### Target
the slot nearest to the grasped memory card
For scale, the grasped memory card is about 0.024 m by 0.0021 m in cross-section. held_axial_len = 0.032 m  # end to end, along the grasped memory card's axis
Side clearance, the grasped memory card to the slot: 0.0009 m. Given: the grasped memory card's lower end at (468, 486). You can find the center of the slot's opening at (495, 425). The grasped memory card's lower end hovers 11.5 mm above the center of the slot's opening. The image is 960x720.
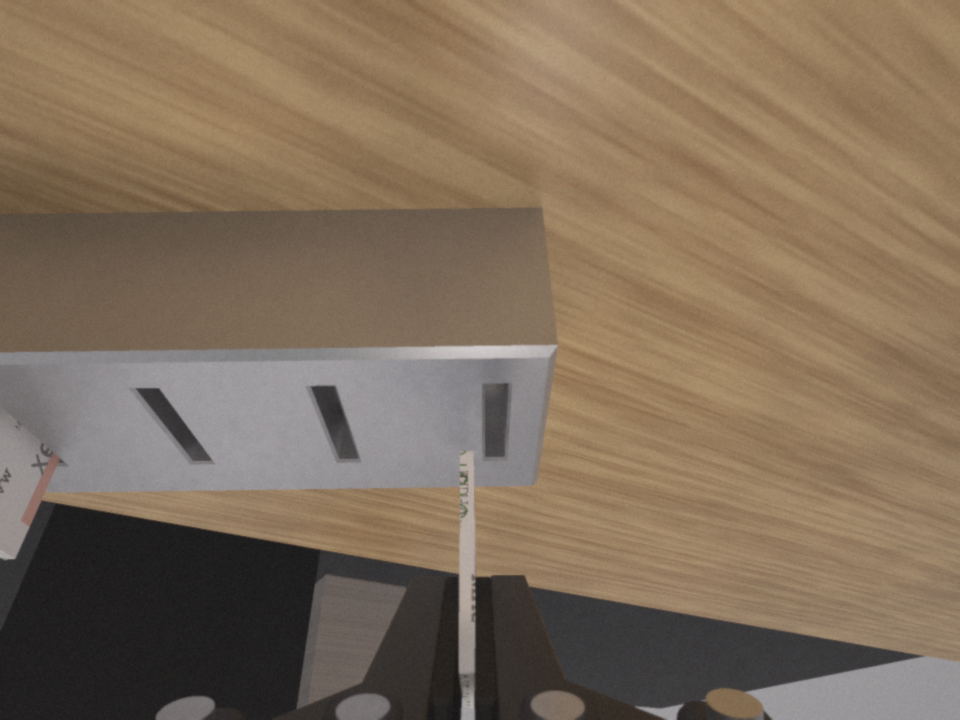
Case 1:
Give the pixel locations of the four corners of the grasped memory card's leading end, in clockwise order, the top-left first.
(460, 450), (473, 450), (475, 516), (464, 516)

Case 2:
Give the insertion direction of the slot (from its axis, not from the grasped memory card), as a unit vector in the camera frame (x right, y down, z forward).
[-0.01, -0.80, 0.61]

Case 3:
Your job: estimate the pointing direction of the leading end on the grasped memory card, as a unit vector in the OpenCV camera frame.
[-0.01, -0.78, 0.63]

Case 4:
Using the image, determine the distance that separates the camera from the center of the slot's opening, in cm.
11.3 cm

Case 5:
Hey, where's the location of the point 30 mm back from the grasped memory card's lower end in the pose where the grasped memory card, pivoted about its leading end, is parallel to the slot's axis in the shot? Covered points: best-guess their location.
(468, 678)

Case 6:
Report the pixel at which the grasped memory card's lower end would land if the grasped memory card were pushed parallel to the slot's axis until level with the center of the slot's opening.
(468, 428)

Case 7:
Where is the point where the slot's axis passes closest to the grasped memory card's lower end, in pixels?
(497, 483)

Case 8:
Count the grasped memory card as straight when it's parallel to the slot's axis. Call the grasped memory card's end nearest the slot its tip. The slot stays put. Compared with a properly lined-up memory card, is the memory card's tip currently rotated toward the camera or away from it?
The tip is rotated 2° away from the camera.

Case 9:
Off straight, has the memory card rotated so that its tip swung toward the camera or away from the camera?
Away from the camera

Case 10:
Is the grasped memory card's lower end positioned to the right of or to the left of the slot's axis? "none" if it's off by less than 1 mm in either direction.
Left

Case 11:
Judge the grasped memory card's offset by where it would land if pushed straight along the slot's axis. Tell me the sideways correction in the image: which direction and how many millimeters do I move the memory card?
Right, 5 mm

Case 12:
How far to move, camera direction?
1 mm toward the camera.

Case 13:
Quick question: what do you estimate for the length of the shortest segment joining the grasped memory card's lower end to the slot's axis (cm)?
0.5 cm
